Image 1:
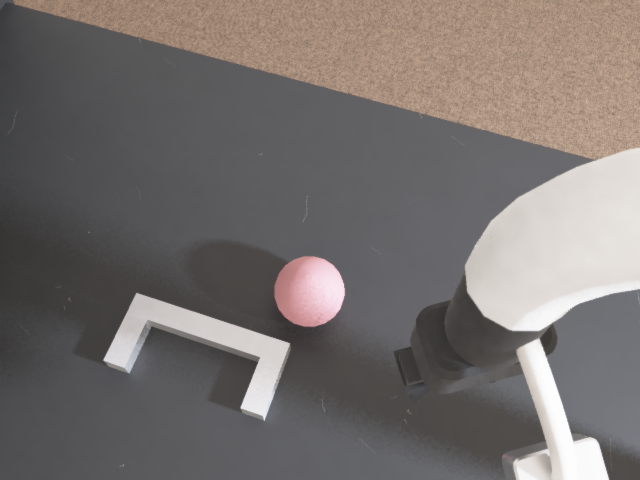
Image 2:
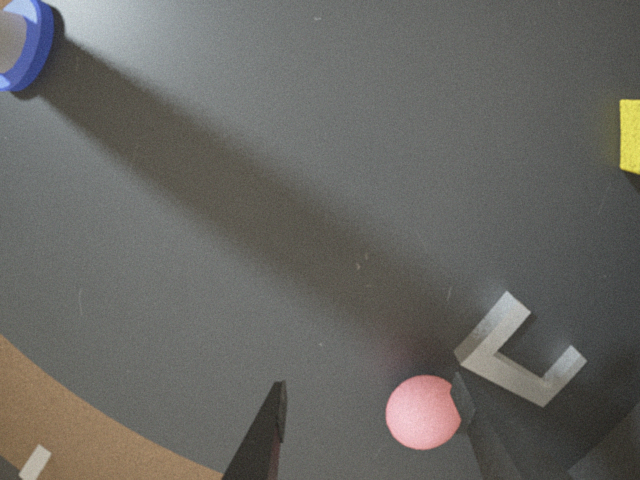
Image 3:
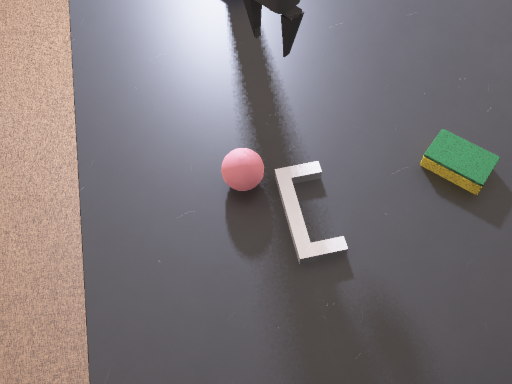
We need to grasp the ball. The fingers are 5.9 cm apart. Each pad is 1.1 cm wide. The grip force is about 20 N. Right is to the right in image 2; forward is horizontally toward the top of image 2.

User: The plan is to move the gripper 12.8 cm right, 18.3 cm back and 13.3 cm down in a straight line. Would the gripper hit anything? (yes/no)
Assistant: yes
